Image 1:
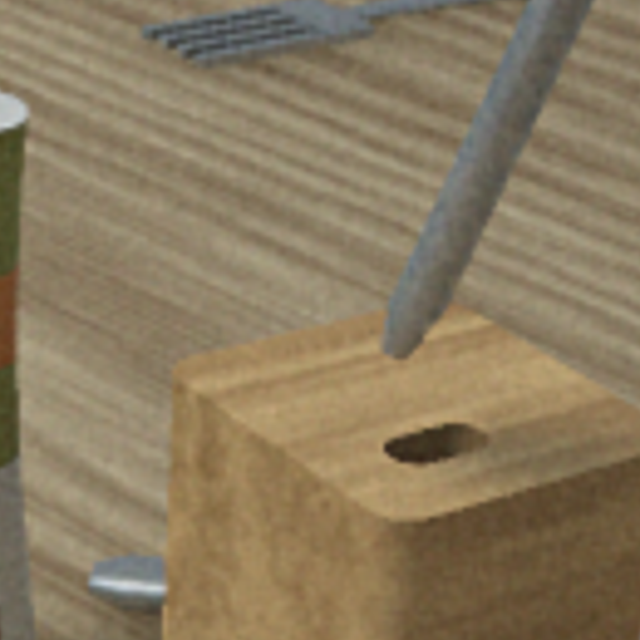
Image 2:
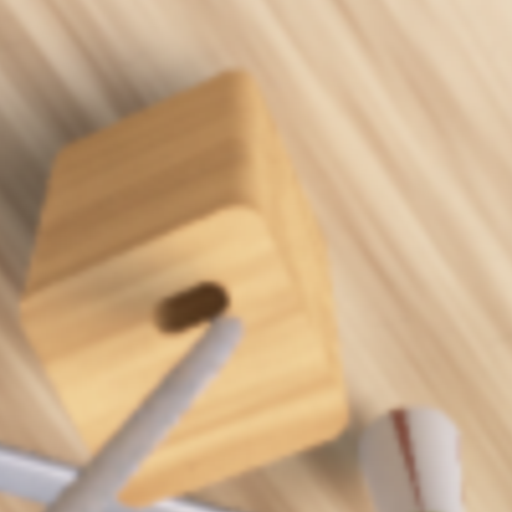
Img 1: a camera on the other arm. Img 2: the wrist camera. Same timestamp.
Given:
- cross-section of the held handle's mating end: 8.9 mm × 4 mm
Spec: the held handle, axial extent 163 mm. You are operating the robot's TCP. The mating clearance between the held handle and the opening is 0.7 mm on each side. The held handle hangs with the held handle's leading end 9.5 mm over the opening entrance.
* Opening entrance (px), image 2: (189, 308)
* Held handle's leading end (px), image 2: (227, 333)
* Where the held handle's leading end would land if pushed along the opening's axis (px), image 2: (227, 300)
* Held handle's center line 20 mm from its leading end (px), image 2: (167, 403)
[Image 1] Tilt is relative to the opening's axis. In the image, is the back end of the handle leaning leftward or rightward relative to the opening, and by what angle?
Rightward, 19.0°
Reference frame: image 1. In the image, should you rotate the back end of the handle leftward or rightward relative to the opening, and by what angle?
Leftward, 19.0°
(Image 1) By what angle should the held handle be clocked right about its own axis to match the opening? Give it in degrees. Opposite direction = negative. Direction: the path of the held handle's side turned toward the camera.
-36.0
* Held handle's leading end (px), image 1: (398, 348)
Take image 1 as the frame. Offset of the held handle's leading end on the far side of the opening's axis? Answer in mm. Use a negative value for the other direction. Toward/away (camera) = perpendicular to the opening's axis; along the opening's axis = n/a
-2
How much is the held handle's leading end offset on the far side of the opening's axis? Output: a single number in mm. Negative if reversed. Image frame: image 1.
-2
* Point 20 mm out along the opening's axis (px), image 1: (460, 220)
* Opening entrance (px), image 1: (437, 443)
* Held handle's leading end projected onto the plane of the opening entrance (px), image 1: (388, 451)
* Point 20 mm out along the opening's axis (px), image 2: (186, 382)
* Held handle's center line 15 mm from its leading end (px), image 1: (474, 185)
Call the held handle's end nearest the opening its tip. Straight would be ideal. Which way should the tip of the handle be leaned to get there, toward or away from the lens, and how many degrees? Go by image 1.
Away from the lens, 3.6°
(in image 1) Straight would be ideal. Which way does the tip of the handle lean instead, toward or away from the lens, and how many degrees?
Toward the lens, 3.6°
